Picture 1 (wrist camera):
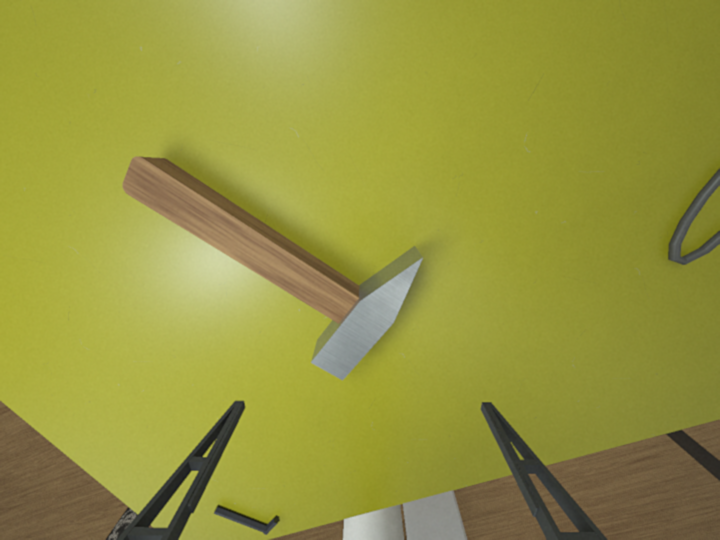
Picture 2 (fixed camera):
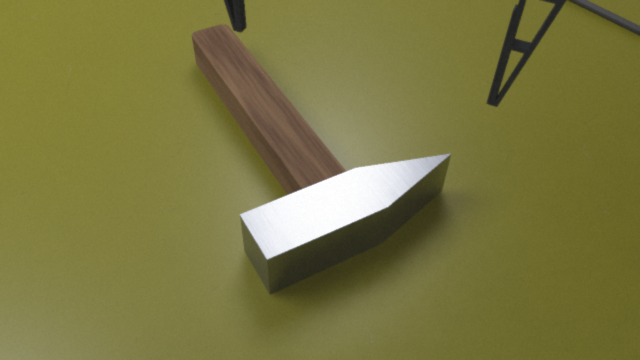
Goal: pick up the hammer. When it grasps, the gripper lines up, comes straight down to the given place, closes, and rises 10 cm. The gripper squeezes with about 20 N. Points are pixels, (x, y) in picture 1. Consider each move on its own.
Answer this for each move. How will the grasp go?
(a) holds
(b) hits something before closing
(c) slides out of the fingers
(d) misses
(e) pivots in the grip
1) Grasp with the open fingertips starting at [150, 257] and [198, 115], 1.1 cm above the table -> e
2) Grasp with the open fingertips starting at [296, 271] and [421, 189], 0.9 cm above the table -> b
